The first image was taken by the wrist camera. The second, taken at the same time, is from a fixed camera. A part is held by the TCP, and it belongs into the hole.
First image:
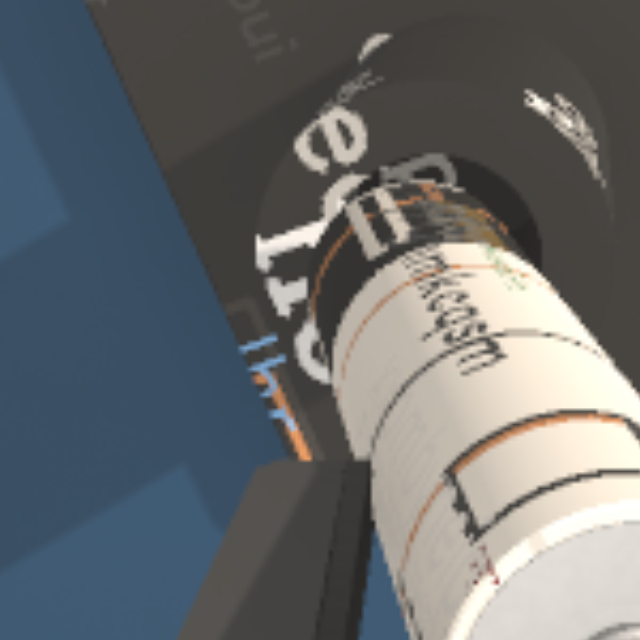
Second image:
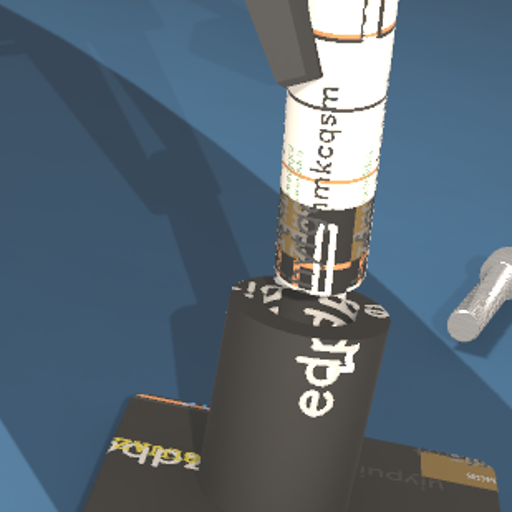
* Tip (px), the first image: (412, 281)
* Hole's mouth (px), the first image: (435, 258)
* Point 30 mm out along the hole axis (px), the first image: (399, 375)
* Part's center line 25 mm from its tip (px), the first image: (467, 384)
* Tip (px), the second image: (319, 271)
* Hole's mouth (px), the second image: (310, 306)
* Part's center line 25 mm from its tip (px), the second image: (330, 161)
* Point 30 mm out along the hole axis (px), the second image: (339, 163)
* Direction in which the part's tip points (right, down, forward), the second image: [0.00, 0.78, 0.62]
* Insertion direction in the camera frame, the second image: [-0.14, 0.89, 0.43]
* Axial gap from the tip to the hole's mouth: 7 mm
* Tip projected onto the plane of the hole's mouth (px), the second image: (313, 304)
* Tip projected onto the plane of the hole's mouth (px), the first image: (420, 257)
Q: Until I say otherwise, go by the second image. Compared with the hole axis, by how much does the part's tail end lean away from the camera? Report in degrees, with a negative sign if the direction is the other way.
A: -13.9
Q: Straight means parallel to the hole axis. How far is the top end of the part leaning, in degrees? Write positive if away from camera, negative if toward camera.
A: -13.9°
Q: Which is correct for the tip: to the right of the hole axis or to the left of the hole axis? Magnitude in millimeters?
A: 1 mm right
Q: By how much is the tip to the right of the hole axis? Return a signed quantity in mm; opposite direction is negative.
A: +1
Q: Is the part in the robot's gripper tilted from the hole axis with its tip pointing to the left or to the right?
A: Right
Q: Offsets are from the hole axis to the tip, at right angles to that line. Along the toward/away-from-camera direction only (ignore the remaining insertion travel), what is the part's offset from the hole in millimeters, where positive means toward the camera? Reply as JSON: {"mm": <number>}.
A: {"mm": -1}
